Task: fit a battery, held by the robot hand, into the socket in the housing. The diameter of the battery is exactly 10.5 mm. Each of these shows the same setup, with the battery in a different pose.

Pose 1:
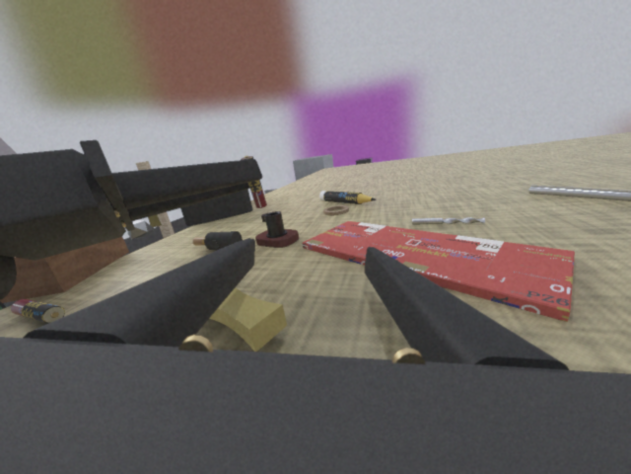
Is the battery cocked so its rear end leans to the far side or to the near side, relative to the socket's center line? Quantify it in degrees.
11° to the near side
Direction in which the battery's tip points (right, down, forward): [0.16, 0.84, 0.52]
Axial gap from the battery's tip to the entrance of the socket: 9.4 mm

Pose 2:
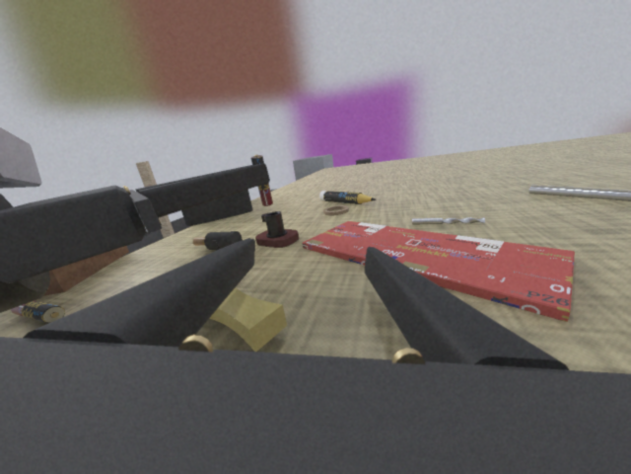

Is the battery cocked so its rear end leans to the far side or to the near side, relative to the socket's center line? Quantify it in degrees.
11° to the near side
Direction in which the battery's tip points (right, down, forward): [0.11, 0.86, 0.50]
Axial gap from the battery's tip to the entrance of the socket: 9.0 mm

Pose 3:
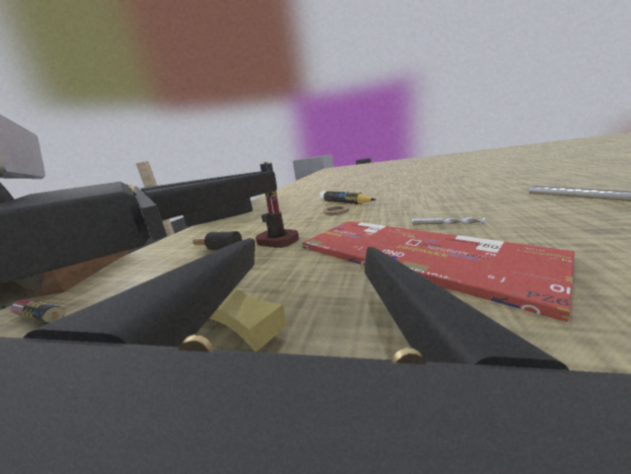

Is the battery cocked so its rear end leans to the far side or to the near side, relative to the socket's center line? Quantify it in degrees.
2° to the near side
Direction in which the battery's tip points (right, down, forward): [0.10, 0.93, 0.35]
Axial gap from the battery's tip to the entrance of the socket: 2.0 mm

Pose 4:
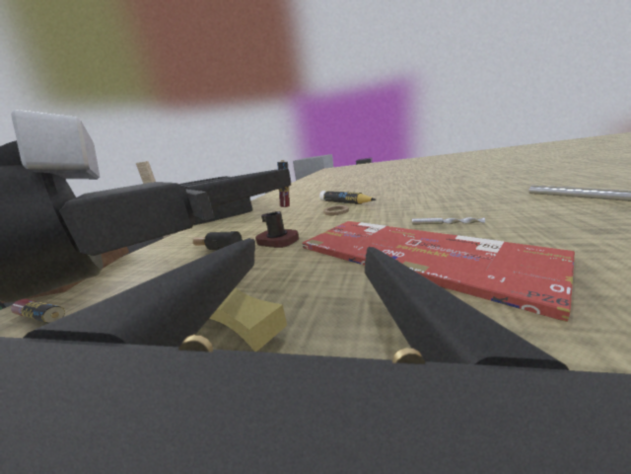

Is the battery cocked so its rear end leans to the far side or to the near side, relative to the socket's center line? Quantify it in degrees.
2° to the near side
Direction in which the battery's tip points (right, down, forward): [0.00, 0.94, 0.34]
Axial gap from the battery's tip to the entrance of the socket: 1.0 mm

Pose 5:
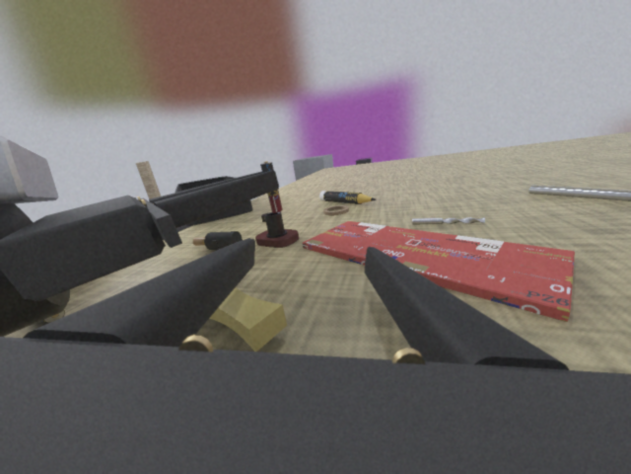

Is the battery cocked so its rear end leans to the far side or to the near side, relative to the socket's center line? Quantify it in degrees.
4° to the near side
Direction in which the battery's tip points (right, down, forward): [0.15, 0.90, 0.41]
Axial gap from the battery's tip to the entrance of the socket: 2.1 mm

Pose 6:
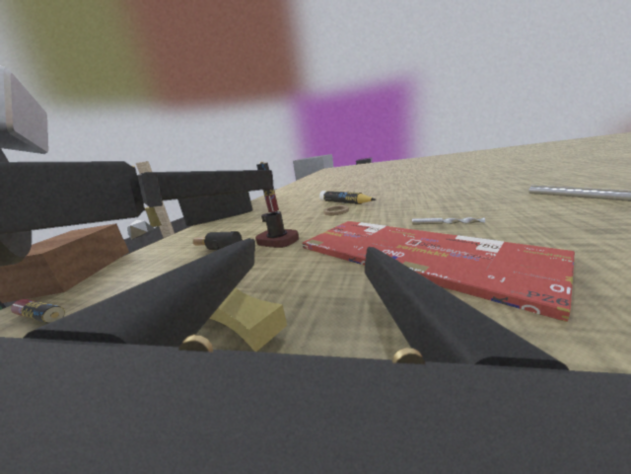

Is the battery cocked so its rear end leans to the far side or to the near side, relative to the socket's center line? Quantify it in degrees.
0°
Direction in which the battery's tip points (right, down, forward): [0.18, 0.92, 0.34]
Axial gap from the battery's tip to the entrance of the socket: 2.3 mm

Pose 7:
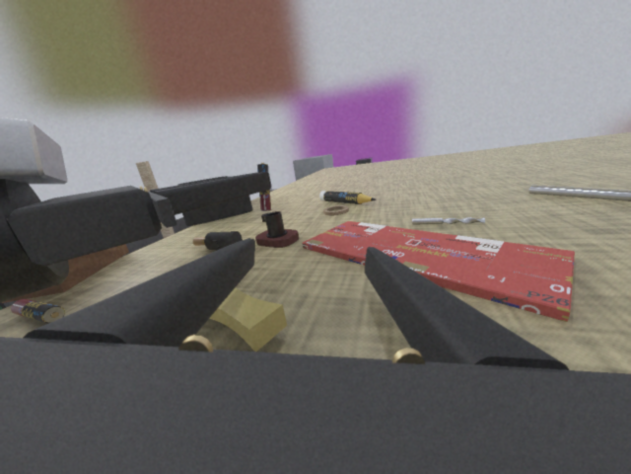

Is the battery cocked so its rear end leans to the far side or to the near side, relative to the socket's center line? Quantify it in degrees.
7° to the far side
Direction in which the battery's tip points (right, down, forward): [0.03, 0.98, 0.20]
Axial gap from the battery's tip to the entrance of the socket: 1.5 mm

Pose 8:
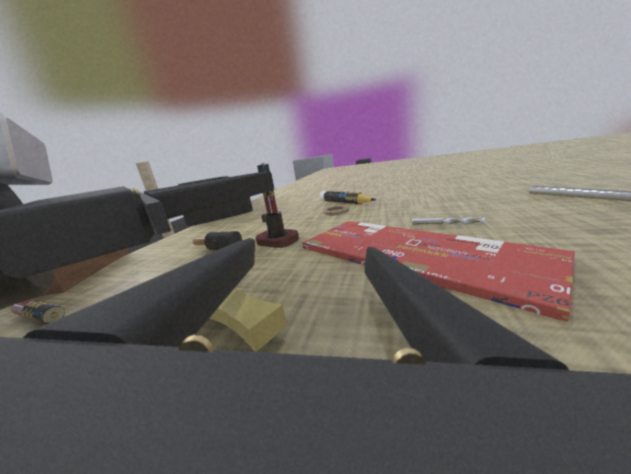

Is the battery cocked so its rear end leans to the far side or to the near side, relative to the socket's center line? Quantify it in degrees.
0°
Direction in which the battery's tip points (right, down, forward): [0.14, 0.93, 0.33]
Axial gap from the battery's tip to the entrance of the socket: 1.3 mm
